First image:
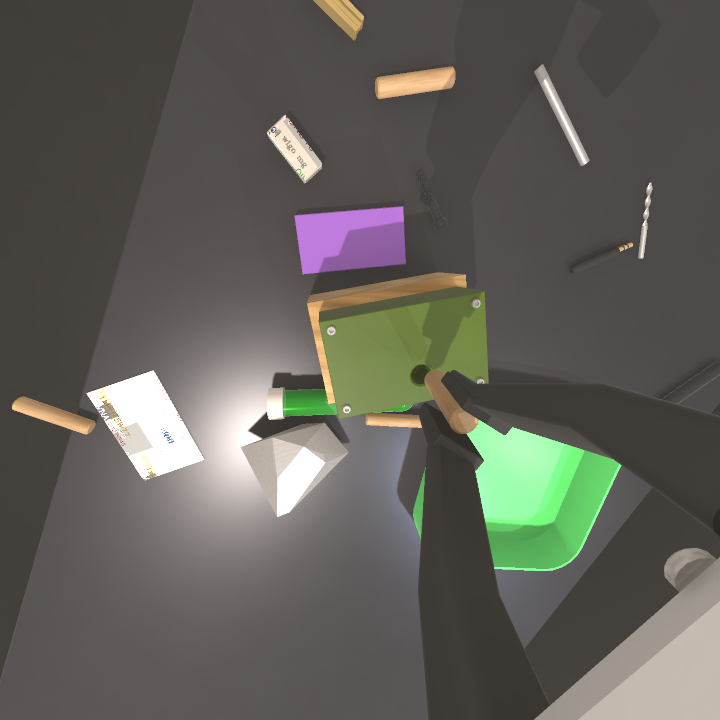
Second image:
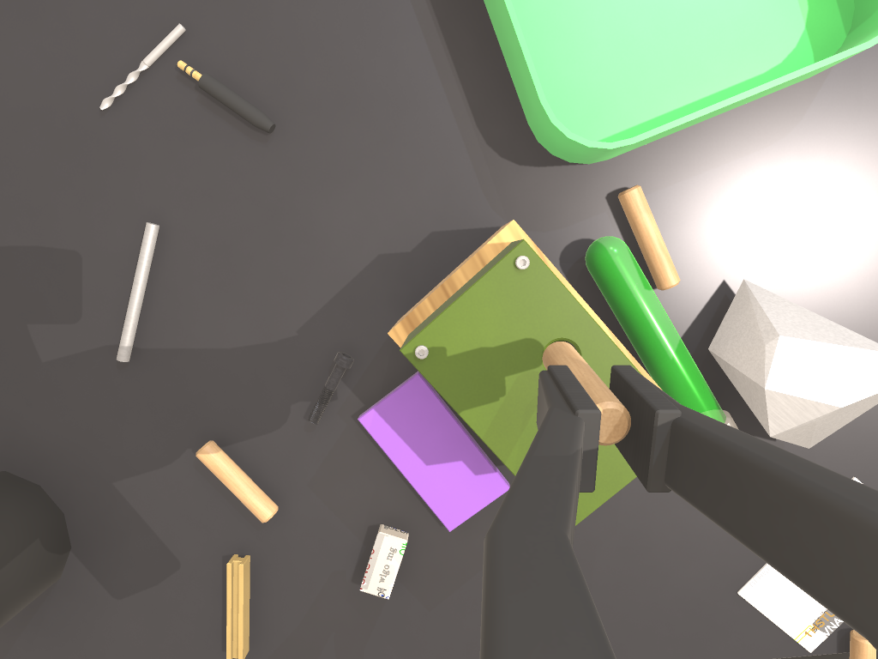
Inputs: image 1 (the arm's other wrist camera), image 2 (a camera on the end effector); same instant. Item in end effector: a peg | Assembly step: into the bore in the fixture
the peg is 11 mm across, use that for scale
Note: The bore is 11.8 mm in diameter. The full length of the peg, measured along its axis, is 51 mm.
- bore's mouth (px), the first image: [421, 375]
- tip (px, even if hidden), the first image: [434, 379]
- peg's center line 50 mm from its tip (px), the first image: [464, 420]
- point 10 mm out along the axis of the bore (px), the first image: [427, 381]
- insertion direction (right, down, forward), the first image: [-0.12, -0.29, 0.95]
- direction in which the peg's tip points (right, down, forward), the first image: [0.00, -0.26, 0.97]
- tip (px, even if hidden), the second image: [558, 356]
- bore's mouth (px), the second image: [561, 357]
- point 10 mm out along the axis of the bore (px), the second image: [567, 363]
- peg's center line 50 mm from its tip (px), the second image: [606, 423]
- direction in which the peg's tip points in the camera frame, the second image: [0.00, -0.26, 0.97]
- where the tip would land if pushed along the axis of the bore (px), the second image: [552, 350]
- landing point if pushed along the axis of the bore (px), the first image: [428, 372]
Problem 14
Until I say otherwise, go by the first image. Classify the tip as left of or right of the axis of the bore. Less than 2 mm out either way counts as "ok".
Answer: right
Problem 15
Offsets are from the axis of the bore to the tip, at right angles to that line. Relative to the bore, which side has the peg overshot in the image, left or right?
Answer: Right
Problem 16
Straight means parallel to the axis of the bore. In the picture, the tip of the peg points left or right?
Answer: right
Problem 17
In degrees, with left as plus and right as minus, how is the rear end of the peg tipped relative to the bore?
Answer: +7°
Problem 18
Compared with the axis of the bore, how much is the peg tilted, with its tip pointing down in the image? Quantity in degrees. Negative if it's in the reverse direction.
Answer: 2
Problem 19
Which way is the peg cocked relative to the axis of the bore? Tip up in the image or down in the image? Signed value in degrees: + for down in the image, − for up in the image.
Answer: 2
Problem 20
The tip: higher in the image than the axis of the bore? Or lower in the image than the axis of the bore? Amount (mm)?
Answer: higher, 1.3 mm
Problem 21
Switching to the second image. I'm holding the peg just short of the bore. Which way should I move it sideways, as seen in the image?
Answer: Right.
